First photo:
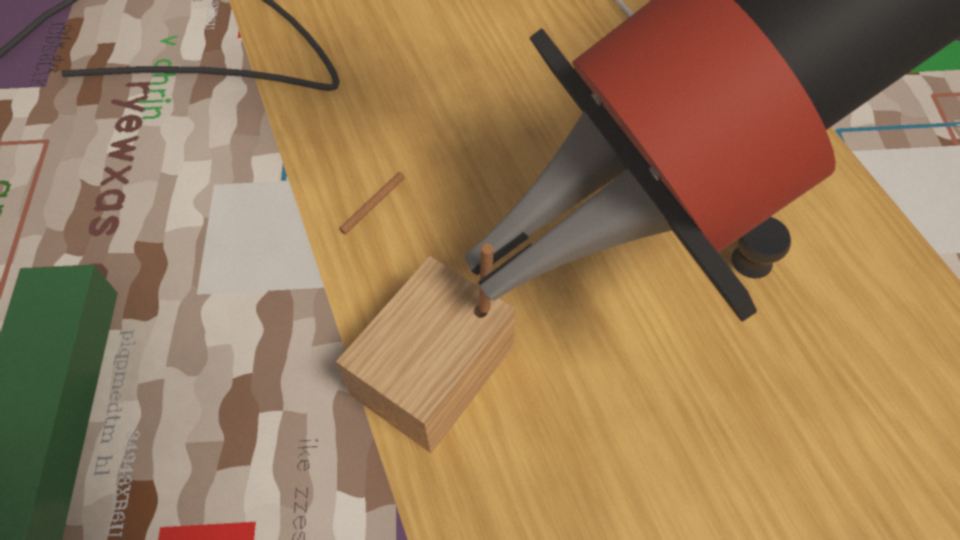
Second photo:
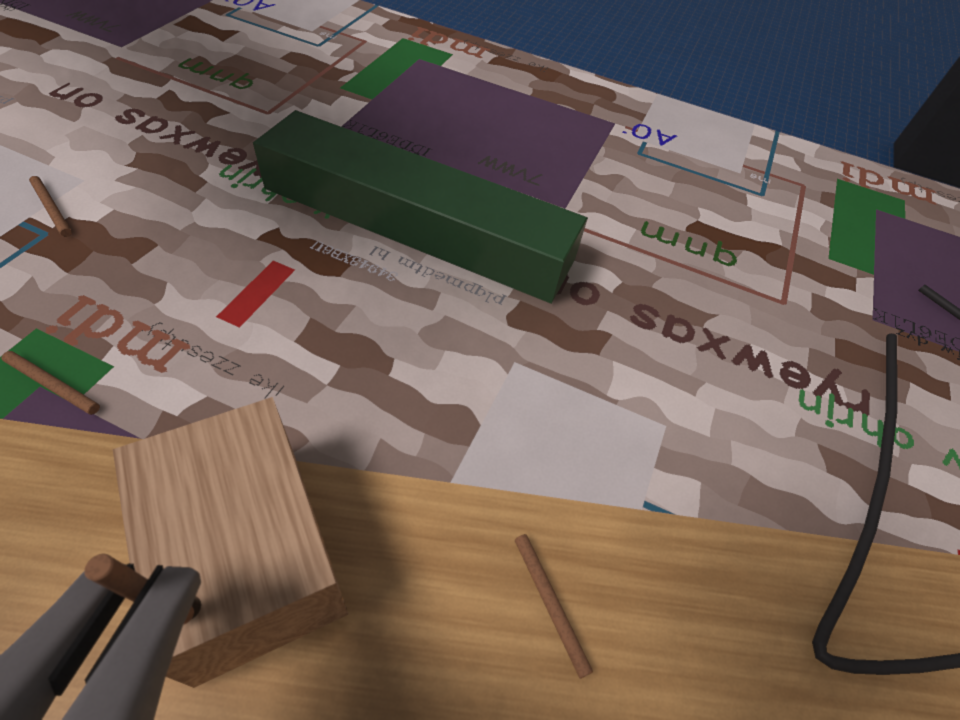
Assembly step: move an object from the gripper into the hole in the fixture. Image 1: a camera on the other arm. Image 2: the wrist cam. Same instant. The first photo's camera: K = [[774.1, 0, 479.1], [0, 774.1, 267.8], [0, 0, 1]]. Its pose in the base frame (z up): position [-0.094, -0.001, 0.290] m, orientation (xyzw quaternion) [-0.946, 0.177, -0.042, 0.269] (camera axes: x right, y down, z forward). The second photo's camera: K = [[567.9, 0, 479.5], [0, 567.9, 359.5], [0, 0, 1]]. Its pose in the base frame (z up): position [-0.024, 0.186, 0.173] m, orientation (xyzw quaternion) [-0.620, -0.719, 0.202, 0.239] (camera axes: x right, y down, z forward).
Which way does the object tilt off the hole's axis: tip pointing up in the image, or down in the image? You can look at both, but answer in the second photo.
up
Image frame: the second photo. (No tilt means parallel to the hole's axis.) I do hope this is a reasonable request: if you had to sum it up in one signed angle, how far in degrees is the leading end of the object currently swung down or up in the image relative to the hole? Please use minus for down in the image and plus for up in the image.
+2°
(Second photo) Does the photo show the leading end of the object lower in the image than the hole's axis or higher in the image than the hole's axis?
lower
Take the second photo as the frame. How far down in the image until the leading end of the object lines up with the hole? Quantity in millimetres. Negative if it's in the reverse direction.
-2
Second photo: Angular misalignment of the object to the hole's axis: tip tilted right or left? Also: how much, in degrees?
0°
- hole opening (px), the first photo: (480, 311)
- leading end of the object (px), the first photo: (484, 308)
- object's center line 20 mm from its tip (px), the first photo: (485, 280)
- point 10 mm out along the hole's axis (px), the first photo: (480, 298)
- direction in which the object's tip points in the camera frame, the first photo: [-0.01, 0.53, 0.84]
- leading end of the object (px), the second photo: (184, 614)
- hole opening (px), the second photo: (188, 607)
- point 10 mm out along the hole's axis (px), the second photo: (172, 596)
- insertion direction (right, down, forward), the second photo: [-0.09, 0.59, 0.80]
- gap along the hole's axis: 1 mm
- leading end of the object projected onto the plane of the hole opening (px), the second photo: (185, 616)
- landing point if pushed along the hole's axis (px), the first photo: (484, 309)
